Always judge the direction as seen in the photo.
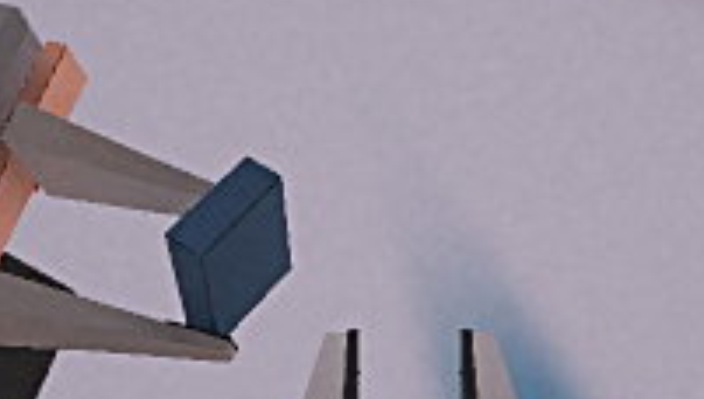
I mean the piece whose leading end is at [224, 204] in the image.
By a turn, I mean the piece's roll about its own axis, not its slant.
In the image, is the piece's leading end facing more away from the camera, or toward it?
toward
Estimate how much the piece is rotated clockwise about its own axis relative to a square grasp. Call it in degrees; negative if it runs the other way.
18.0
